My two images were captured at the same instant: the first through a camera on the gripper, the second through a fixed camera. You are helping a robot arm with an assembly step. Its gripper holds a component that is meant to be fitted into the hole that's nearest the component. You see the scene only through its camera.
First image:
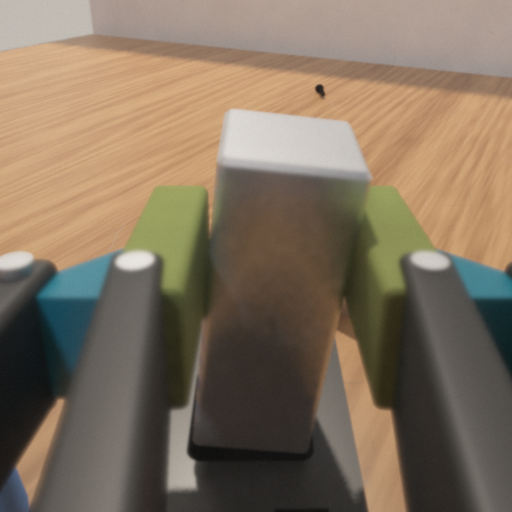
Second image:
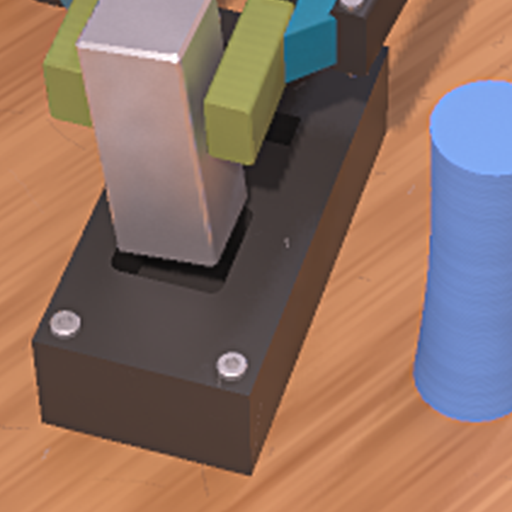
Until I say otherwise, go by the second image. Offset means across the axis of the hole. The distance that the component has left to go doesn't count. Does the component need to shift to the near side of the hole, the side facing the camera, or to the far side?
near
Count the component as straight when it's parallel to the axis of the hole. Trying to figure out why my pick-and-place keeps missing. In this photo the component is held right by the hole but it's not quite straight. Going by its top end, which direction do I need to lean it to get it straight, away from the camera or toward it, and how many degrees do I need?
Toward the camera, 5.1°
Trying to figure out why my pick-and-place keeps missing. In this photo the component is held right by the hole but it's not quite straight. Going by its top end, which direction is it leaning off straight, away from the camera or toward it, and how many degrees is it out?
Away from the camera, 5.1°
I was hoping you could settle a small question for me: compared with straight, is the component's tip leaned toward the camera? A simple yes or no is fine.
Yes
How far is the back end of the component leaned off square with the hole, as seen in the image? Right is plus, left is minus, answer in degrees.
-5.2°
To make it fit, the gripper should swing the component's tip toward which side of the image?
Left
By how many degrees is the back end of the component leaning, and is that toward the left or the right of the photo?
5.2°, toward the left.
